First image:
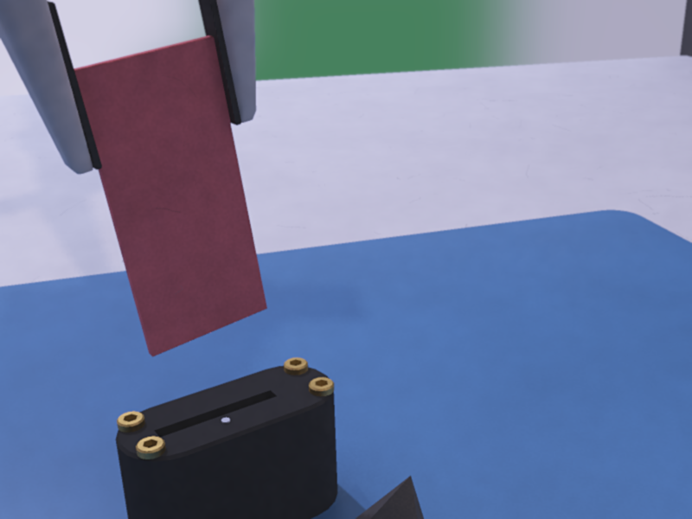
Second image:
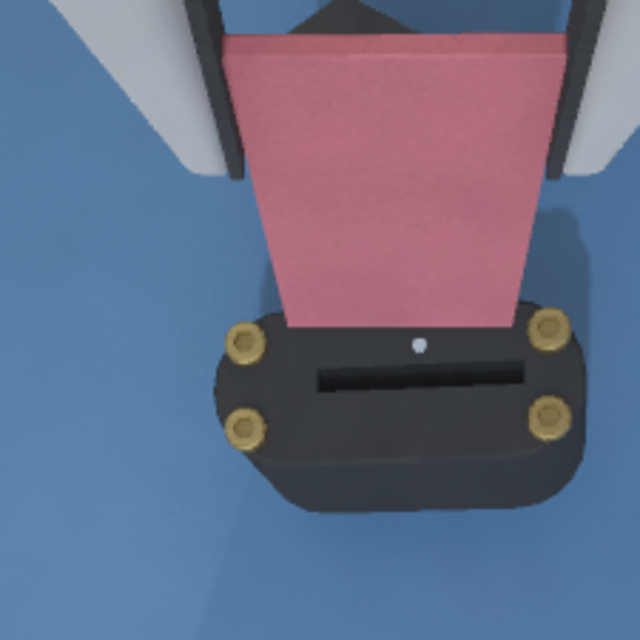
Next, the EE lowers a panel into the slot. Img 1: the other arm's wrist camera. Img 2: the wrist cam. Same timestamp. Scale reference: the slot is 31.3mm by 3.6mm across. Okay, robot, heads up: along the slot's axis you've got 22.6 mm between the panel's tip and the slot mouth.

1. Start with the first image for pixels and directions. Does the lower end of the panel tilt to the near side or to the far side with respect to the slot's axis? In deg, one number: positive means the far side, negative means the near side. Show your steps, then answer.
Lower end at (210, 330)
50 mm back along its center line: (161, 125)
If it were straight, that would be at (188, 119)
The difference has a component of 2.5 px to the near side
At about 1.04 px/mm, that's 2.5 / 1.04 = 2.4 mm
Its rear end leans asin(2.4 / 50) = 3° that way, so its lower end points to the far side
Final answer: 3
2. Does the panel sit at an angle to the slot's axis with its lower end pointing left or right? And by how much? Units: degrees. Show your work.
Lower end at (210, 330)
50 mm back along its center line: (161, 125)
If it were straight, that would be at (188, 119)
The difference has a component of 27.5 px left
At about 4.85 px/mm, that's 27.5 / 4.85 = 5.7 mm
Its rear end leans asin(5.7 / 50) = 7° that way, so its lower end points right
Final answer: 7 deg right
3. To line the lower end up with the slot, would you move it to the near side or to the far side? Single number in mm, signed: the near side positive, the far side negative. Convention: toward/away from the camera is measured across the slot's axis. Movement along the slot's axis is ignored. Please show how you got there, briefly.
The first image: lower end at (210, 330), slot at (217, 412)
The second image: lower end at (399, 319), slot at (419, 376)
Let g be the gap along the axis, d the offset away from the first image's camera, and s the offset to the right in the first image
s ≈ 0.2 mm
In the first image it looks 19.0 mm out along the axis: 0.85 g + 0.53 d = 19.0
In the second image it looks 7.7 mm out along the axis: 0.33 g - 0.7 d + 0.63 s = 7.7
Solving: g = 22.5 mm, d = -0.2 mm
Final answer: -0.2
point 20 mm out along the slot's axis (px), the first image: (210, 340)
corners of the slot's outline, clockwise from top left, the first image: (154, 430), (270, 390), (277, 396), (159, 437)
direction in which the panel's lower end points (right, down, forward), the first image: [0.13, 0.89, 0.44]
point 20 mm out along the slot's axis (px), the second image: (402, 329)
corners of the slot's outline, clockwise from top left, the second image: (317, 368), (524, 359), (524, 383), (316, 392)
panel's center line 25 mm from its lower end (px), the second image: (398, 241)
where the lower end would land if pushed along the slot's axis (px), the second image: (419, 373)
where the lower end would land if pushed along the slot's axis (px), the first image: (218, 413)
